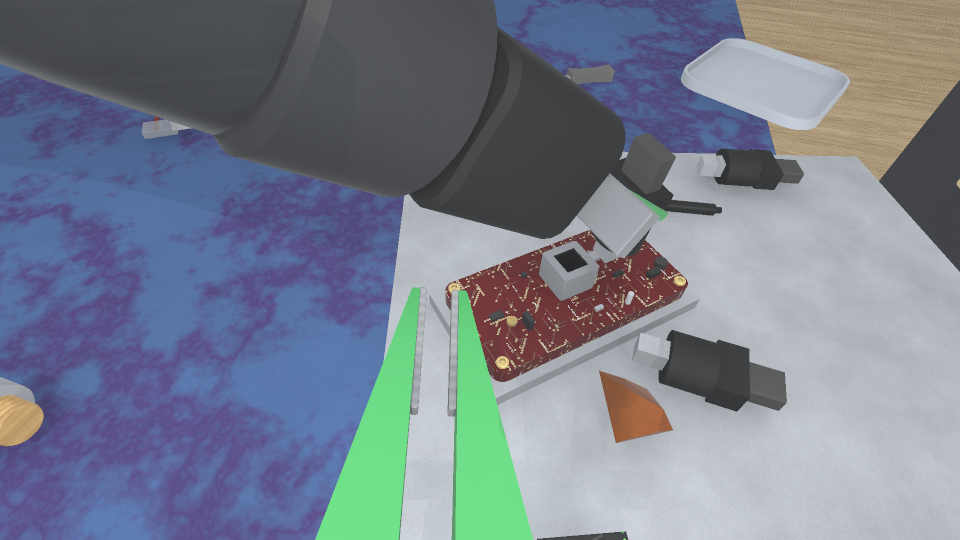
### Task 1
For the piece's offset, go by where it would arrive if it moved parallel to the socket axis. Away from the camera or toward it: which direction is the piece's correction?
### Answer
Toward the camera.
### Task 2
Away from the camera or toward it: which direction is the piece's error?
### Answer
Away from the camera.
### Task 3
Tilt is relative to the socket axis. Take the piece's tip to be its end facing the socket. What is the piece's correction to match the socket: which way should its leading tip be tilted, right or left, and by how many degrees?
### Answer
Right, 4 degrees
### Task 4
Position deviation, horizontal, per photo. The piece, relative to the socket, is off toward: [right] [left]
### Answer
Right
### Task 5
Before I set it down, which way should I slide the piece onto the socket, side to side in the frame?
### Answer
Left
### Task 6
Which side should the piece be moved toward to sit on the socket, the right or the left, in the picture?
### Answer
left
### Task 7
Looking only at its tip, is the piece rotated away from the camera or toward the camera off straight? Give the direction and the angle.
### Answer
Away from the camera, 3°
